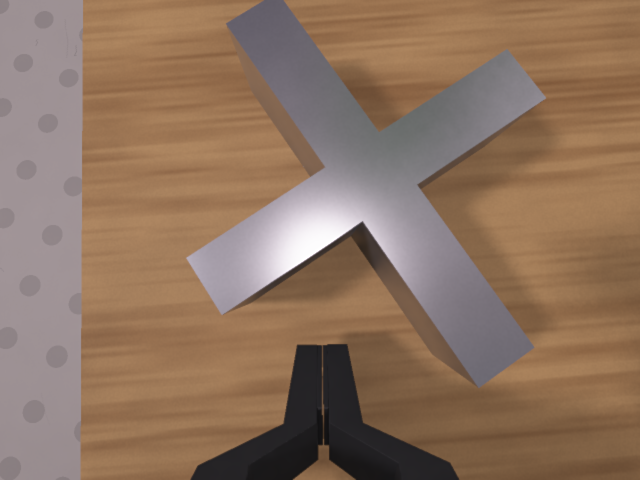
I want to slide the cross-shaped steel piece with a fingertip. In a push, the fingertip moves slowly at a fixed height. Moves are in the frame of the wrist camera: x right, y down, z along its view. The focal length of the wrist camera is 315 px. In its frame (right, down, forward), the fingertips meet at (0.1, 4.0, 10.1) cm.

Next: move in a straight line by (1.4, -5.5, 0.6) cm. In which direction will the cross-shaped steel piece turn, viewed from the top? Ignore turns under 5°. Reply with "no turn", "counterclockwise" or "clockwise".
no turn

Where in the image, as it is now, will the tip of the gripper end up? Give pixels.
(362, 195)

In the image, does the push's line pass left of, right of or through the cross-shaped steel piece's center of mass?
Through it
